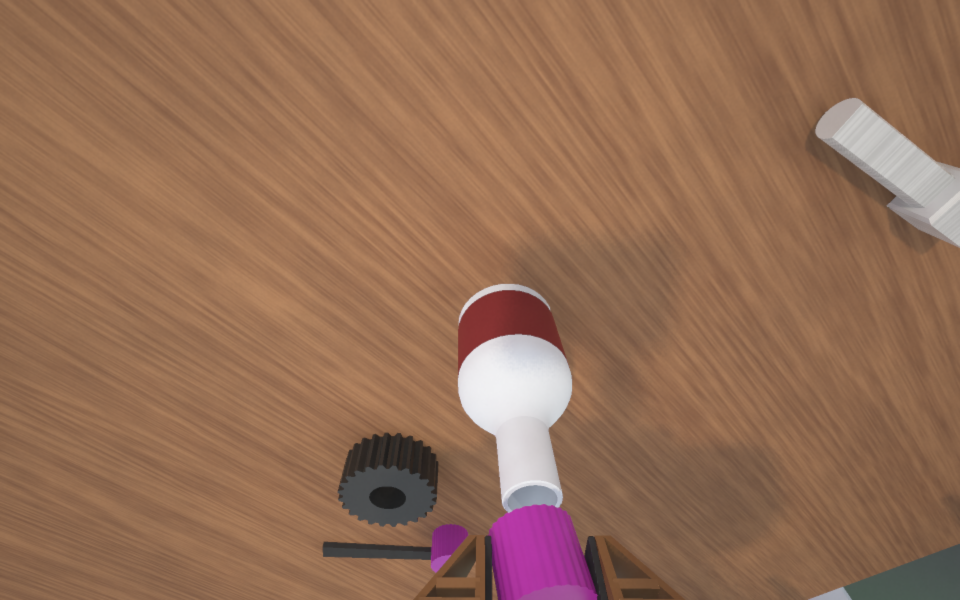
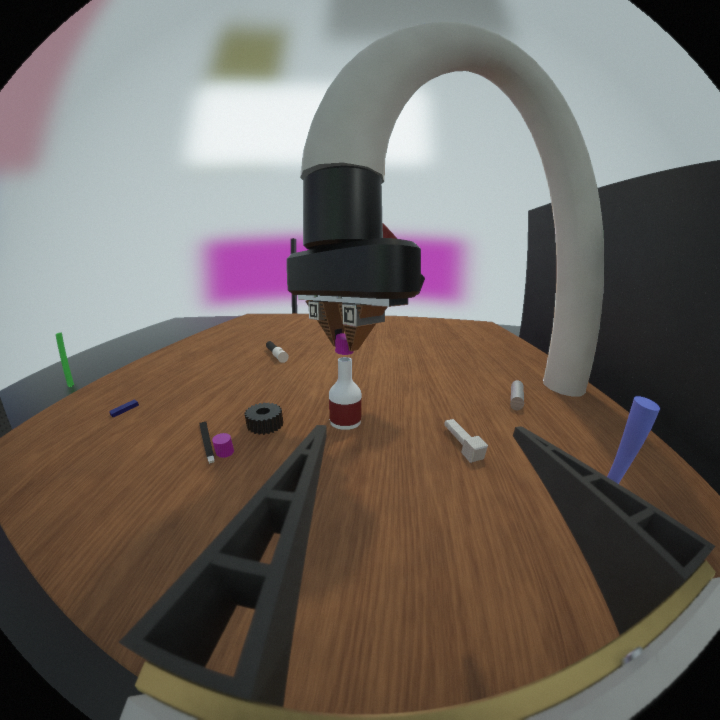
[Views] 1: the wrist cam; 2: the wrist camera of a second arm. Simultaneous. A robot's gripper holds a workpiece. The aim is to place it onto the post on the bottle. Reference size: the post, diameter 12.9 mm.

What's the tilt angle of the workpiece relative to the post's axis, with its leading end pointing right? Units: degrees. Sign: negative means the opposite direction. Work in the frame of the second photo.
-3.7

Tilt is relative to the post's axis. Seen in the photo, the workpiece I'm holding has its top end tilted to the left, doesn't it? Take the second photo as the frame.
No

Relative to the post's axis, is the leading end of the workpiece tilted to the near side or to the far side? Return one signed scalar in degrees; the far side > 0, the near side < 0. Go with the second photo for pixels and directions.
+4.9

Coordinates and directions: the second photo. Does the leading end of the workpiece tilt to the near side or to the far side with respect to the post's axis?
Far side

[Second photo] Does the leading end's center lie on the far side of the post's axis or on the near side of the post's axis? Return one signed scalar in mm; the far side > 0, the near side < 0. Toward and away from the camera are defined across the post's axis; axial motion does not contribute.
+2

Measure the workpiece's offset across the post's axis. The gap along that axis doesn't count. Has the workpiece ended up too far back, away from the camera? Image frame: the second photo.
Yes

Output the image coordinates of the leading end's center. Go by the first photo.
(530, 531)

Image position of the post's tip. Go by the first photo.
(532, 501)

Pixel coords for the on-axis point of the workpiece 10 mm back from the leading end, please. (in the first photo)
(543, 583)

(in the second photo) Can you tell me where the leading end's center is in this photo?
(344, 351)

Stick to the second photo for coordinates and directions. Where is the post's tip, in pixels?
(344, 359)

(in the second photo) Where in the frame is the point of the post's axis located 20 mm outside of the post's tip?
(344, 338)

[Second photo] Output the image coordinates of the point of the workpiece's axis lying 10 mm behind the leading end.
(345, 341)

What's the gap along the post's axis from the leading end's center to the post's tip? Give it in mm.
7 mm

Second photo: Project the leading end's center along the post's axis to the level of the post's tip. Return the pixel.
(344, 358)

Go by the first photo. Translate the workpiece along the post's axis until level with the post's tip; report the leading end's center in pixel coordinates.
(525, 499)
